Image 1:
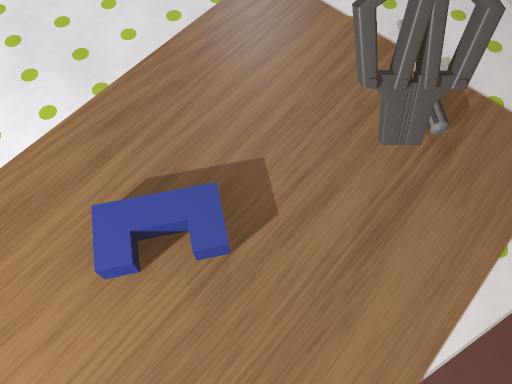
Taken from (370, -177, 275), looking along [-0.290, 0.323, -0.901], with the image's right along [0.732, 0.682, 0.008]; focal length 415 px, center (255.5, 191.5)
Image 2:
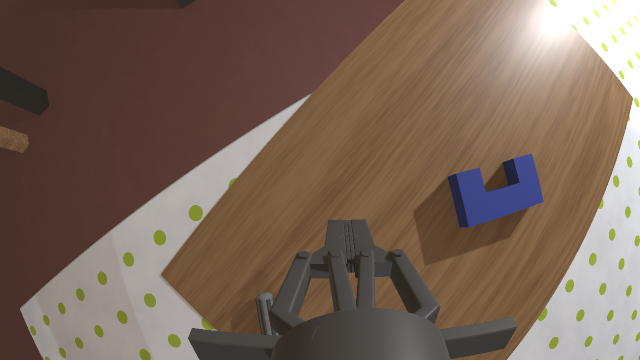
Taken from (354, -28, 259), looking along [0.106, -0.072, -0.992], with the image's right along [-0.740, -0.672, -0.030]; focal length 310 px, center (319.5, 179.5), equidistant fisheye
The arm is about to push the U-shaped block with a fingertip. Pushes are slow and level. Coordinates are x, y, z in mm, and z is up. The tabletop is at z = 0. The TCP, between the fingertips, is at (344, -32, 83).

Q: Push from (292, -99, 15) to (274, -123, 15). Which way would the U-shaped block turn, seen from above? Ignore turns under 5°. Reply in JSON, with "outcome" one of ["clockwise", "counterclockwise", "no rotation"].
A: {"outcome": "no rotation"}
